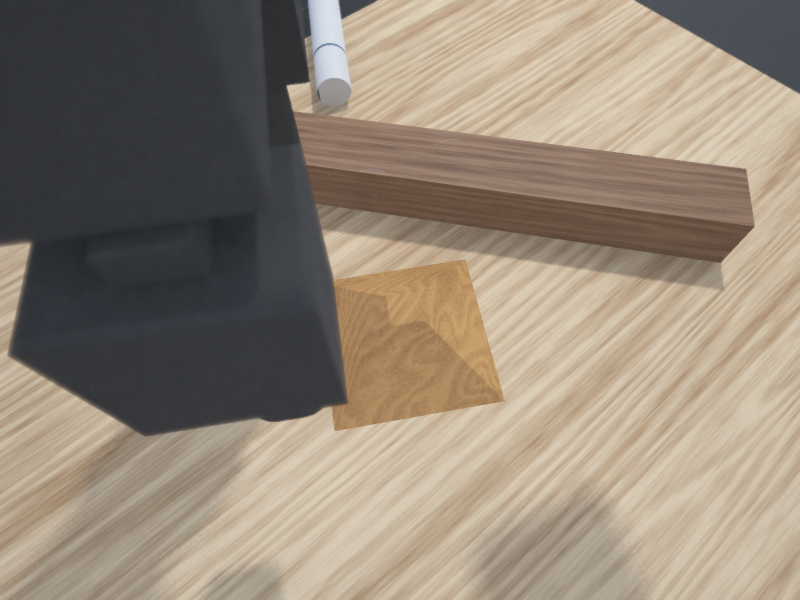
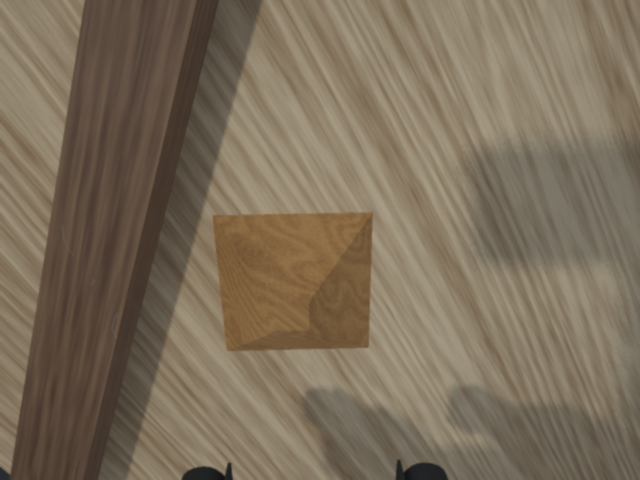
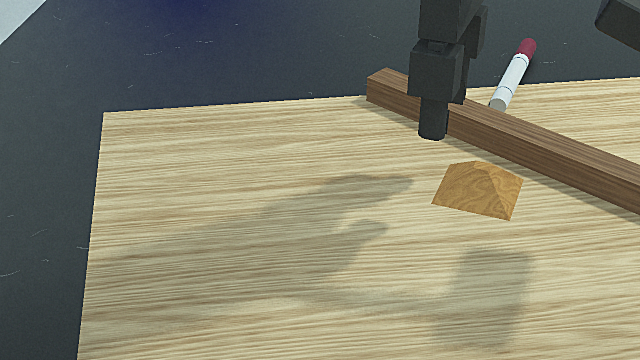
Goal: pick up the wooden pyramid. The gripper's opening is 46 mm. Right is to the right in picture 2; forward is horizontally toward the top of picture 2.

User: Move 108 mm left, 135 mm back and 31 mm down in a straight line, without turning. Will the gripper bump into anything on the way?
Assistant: No
